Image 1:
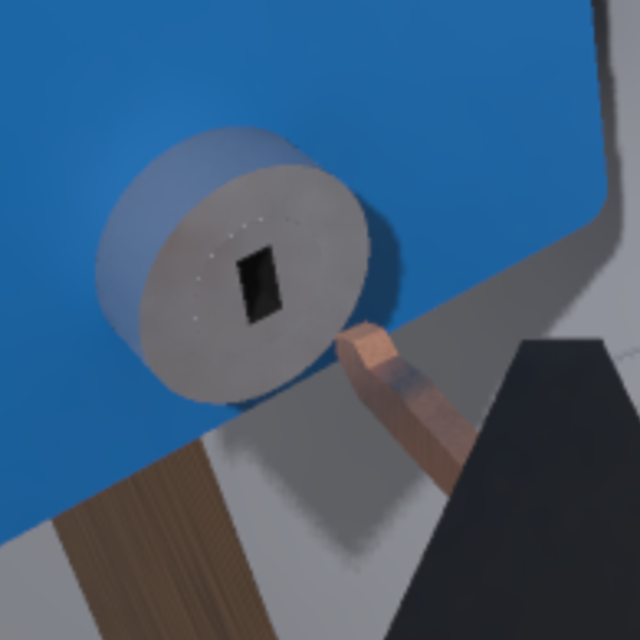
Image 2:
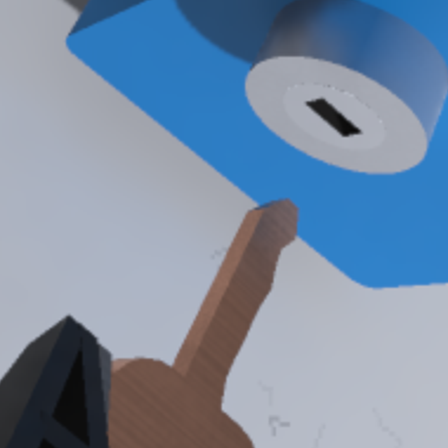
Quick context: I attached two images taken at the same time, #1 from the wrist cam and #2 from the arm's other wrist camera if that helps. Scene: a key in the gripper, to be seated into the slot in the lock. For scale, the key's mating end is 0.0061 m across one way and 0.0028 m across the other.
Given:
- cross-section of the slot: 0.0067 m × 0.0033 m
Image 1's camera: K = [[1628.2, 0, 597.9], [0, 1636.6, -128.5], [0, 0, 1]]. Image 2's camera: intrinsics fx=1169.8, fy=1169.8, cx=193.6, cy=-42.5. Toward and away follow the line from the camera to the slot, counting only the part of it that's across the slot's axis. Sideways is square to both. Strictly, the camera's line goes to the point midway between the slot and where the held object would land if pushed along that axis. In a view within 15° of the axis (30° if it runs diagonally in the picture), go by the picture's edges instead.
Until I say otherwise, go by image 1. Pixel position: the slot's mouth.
(259, 285)
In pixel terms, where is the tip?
(351, 337)
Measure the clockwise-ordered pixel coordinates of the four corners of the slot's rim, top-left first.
(235, 260), (270, 243), (282, 308), (248, 326)
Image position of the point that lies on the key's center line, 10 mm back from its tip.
(416, 407)
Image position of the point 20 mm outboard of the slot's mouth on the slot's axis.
(386, 402)
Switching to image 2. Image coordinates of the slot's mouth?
(333, 117)
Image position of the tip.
(284, 204)
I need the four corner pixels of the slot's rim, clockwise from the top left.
(303, 102), (323, 97), (363, 132), (343, 136)
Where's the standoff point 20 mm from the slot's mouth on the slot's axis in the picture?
(267, 273)
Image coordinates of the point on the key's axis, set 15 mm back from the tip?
(228, 325)
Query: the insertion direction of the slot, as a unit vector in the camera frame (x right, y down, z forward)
[0.41, -0.73, 0.55]
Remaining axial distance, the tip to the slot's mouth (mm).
11 mm
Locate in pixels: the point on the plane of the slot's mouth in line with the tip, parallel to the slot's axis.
(321, 120)
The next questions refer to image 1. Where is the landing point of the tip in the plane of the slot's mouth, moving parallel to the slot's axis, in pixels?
(281, 275)
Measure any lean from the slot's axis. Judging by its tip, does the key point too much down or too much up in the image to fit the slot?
up
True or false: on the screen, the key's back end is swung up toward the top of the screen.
False
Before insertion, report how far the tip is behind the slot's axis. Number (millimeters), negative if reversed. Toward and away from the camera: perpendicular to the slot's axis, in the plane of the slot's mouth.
1
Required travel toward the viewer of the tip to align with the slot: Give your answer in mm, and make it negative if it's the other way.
1
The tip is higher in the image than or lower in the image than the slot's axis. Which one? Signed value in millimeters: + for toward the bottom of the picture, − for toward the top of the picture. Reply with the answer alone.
-2
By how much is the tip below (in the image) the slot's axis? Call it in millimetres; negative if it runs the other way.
-2
